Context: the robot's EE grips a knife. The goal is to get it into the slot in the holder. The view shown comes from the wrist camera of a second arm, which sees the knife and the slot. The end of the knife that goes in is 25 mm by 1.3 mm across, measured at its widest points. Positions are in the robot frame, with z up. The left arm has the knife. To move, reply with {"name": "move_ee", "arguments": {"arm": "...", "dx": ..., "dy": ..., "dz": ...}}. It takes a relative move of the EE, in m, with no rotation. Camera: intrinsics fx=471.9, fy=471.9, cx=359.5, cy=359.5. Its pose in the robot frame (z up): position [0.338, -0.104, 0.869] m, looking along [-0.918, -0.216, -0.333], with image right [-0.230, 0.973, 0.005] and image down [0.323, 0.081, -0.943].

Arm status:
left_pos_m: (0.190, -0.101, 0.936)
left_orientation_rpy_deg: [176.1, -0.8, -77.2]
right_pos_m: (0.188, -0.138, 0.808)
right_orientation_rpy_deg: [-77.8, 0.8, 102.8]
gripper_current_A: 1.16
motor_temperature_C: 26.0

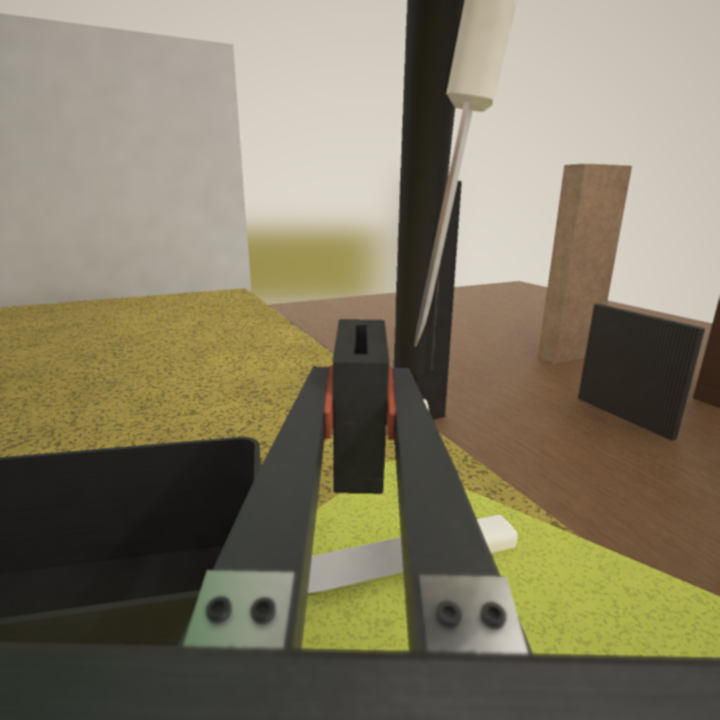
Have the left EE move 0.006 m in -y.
{"name": "move_ee", "arguments": {"arm": "left", "dx": 0.000, "dy": -0.006, "dz": 0.000}}
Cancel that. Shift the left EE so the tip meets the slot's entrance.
{"name": "move_ee", "arguments": {"arm": "left", "dx": 0.005, "dy": -0.019, "dz": -0.001}}
